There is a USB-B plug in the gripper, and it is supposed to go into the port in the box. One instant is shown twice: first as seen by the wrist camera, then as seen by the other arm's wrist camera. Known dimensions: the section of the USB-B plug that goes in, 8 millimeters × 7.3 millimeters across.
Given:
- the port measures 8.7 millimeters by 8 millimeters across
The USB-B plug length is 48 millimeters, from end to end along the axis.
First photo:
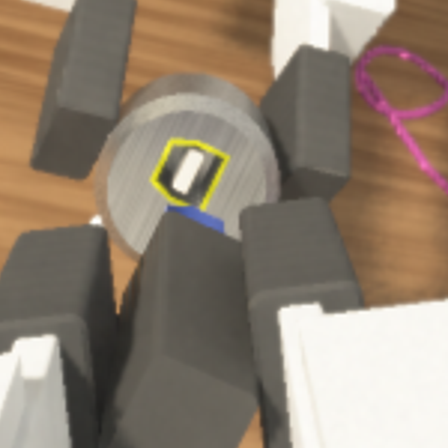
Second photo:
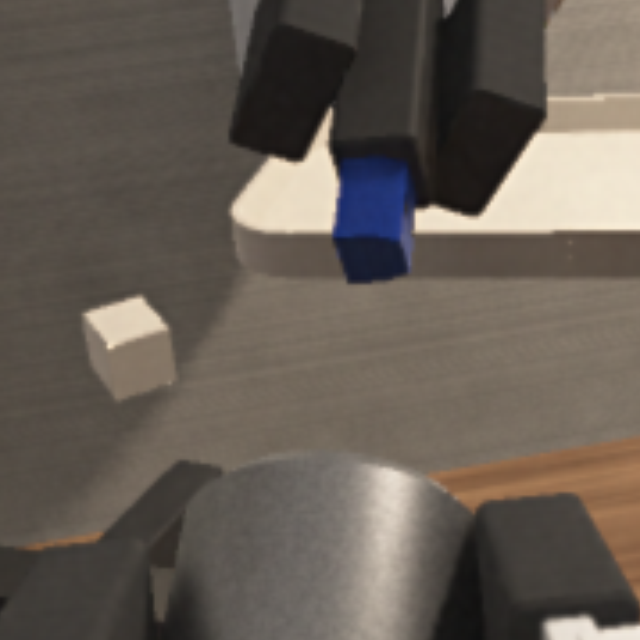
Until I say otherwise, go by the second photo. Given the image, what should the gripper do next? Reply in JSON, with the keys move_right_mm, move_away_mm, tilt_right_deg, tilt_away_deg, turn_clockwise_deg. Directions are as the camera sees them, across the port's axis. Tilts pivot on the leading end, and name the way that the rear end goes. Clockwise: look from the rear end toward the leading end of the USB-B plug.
{"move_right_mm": -0.2, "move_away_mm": 0.1, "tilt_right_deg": 0, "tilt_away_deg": 0, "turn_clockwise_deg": 0}
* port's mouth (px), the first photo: [188, 173]
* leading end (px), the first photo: [183, 236]
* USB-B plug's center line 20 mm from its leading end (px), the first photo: [181, 300]
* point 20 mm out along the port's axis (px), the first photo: [186, 214]
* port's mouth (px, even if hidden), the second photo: [342, 504]
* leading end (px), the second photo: [372, 261]
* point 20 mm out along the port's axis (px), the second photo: [362, 329]
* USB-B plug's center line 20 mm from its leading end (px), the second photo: [386, 129]
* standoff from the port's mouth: 29.0 mm
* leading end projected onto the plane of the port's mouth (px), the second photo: [344, 504]
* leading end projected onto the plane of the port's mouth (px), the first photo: [186, 172]
